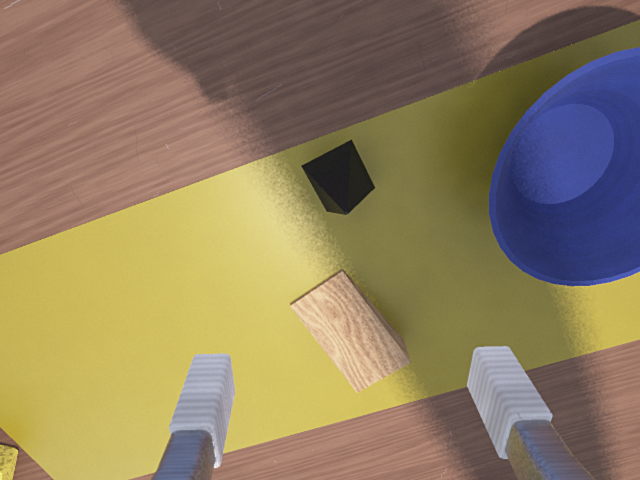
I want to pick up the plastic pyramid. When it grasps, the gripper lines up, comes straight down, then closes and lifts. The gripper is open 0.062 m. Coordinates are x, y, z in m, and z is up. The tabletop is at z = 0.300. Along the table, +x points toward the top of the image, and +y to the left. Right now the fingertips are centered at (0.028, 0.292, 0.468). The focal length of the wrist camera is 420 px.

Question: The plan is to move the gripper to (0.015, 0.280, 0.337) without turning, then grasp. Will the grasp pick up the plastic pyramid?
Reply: No
